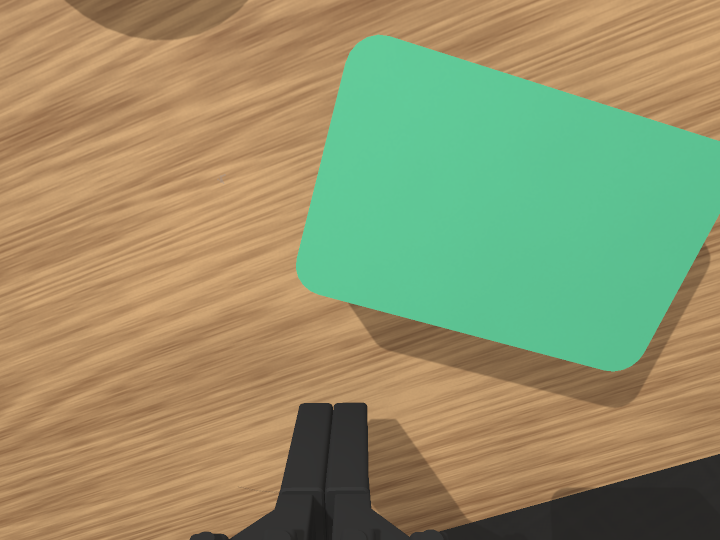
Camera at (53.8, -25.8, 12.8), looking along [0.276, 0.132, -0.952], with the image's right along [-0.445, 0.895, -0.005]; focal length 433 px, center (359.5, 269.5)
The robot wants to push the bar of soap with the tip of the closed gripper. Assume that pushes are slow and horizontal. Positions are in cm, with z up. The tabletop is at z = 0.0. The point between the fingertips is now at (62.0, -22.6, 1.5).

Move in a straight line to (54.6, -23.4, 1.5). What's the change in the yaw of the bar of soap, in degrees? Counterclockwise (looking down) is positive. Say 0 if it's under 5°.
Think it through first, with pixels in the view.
The push goes from (334, 428) to (430, 205).
In the view, it goes mostly up.
The center of mass is at (493, 212).
The push's line passes left of the center of mass.
Pushing up, left of the center of mass, turns it clockwise.
Answer: -25

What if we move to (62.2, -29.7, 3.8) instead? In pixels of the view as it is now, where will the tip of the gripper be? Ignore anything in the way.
(58, 385)

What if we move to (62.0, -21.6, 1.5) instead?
(365, 441)
